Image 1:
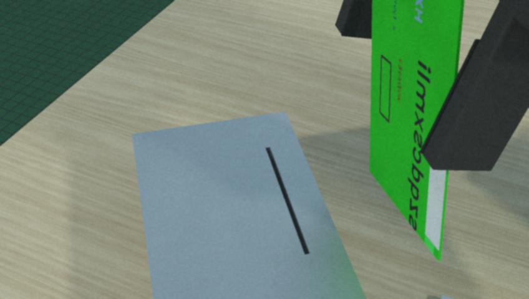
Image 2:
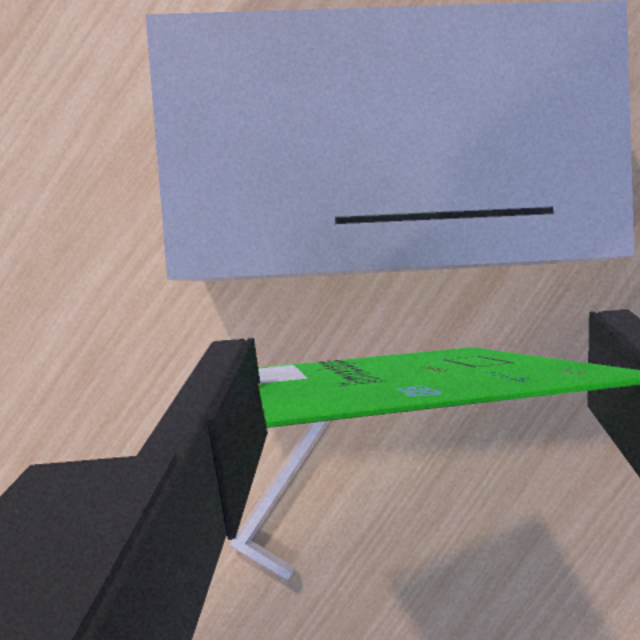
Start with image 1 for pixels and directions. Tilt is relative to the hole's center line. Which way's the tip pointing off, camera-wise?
Toward the camera.

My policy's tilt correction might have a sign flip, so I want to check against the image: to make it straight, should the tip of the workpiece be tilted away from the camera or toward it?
The tip should be tilted away from the camera.

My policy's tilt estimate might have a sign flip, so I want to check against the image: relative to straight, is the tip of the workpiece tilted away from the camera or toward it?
The tip is tilted toward the camera.

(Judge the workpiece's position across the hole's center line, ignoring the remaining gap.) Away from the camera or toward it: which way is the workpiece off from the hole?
toward

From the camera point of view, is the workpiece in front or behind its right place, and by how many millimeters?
In front, 6.2 mm

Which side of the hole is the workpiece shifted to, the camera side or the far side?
The camera side, 6.2 mm.

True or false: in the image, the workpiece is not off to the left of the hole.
True

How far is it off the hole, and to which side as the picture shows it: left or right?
40.0 mm to the right

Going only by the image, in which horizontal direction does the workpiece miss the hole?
Rightward

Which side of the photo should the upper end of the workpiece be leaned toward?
The right.
